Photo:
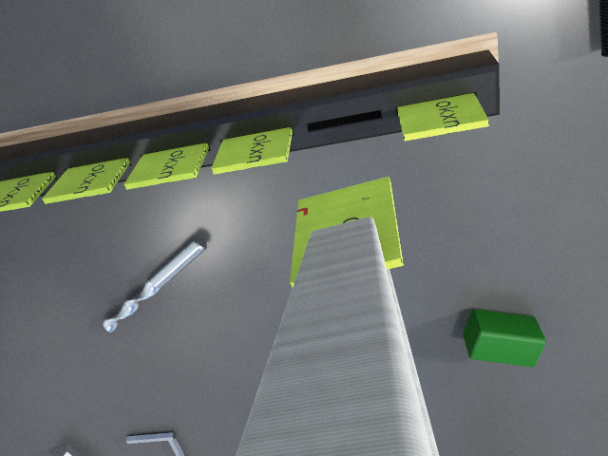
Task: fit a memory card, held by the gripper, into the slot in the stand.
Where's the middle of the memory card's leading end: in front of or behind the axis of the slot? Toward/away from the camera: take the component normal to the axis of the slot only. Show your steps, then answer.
Leading end at (343, 191), slot at (343, 121)
Gap along the axis ≈ 44.9 mm
Pushed straight in, it lands at (342, 118)
Its miss has a component of 3.0 px toward the viewer
Scale that way ≈ 2.84 px/mm
Offset = 3.0 / 2.84 = 1.1 mm
Answer: In front
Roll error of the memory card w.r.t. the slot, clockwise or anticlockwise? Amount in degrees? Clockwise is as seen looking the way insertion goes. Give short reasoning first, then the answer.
Across its leading end, its midline runs from (300, 202) to (389, 179)
Matched to the slot, that would run from (298, 198) to (390, 183)
So it's rolled about 7° anticlockwise
Answer: Anticlockwise, 7°
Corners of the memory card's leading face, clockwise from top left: (298, 199), (388, 175), (390, 182), (301, 205)
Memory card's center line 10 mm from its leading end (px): (344, 213)
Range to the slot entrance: 17.4 cm
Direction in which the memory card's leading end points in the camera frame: [0.05, -0.60, 0.80]
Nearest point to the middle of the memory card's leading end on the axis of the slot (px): (344, 194)
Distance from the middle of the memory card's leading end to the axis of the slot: 1.1 mm
